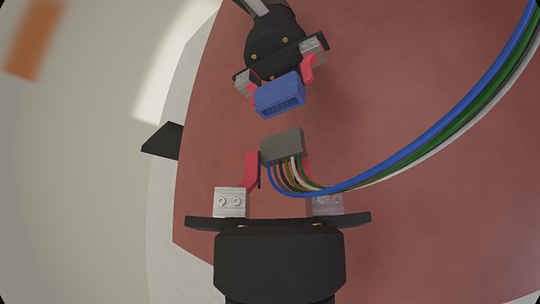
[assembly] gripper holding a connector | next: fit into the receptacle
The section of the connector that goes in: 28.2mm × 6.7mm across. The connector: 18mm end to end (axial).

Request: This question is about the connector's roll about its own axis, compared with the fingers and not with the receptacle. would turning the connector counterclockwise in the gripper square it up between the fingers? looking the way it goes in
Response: no
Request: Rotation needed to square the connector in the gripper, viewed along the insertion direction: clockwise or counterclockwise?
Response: Clockwise
